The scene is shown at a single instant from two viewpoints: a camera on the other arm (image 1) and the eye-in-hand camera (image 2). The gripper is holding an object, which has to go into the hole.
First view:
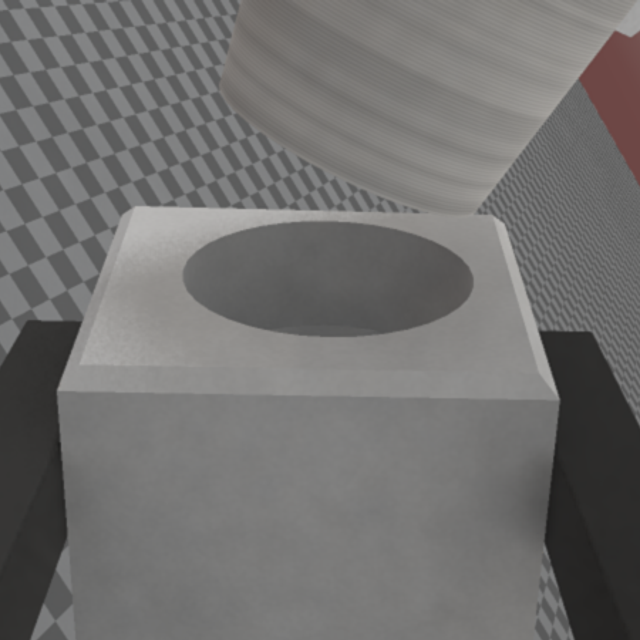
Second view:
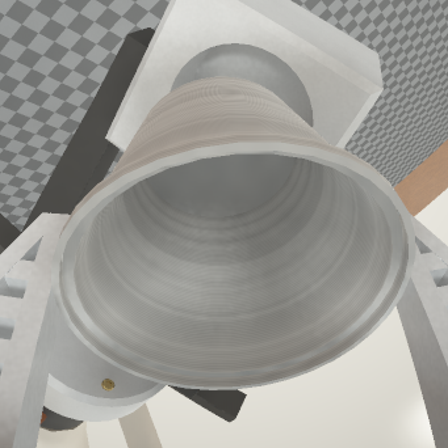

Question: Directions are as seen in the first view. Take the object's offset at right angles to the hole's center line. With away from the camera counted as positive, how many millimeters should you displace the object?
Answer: 1.2 mm
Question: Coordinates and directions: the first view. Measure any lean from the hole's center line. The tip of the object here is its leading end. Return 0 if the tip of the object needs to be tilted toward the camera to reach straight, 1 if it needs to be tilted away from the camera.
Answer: 1
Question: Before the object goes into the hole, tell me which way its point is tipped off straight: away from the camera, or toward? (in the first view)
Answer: Toward
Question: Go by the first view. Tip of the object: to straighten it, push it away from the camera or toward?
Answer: Away
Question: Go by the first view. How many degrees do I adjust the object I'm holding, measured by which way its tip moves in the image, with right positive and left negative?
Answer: 24°
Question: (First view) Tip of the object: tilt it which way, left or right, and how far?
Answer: 24° to the right
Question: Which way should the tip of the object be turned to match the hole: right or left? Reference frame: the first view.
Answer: Right
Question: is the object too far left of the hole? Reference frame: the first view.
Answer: no
